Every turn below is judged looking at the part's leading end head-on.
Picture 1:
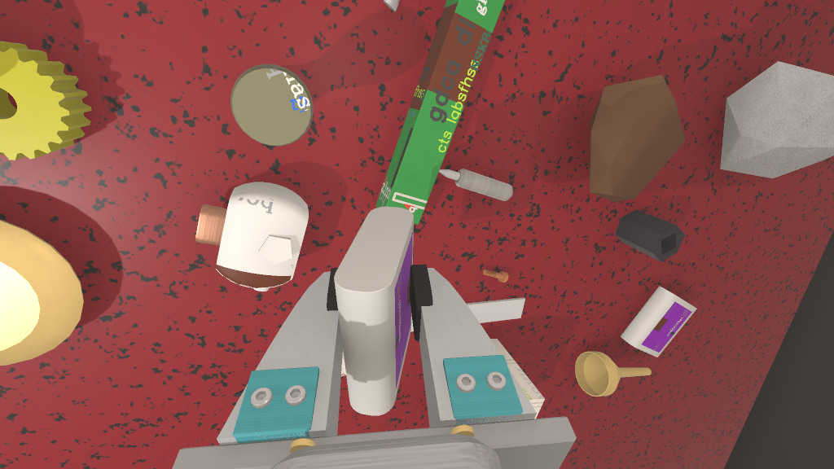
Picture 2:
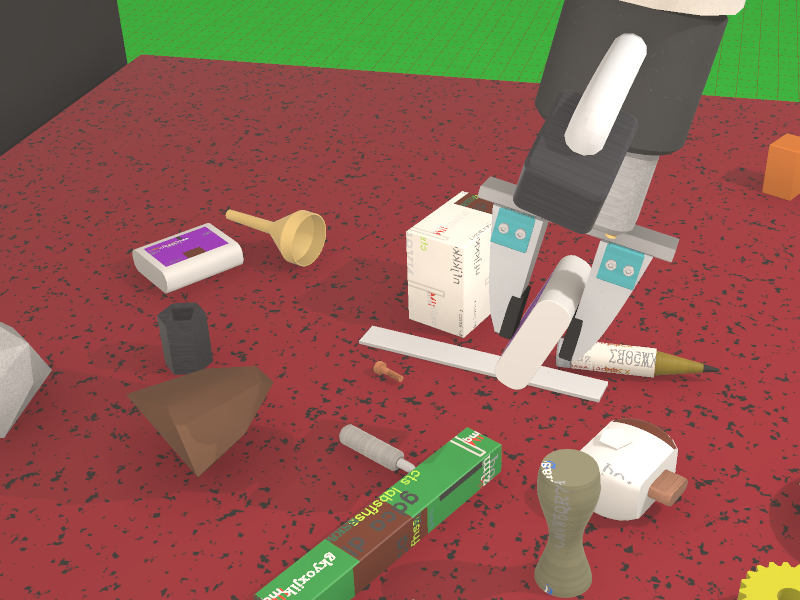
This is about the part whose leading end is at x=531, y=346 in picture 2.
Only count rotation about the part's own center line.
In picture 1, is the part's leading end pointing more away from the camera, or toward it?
Toward

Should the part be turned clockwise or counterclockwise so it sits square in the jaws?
Counterclockwise

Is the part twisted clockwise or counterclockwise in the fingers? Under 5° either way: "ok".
Clockwise
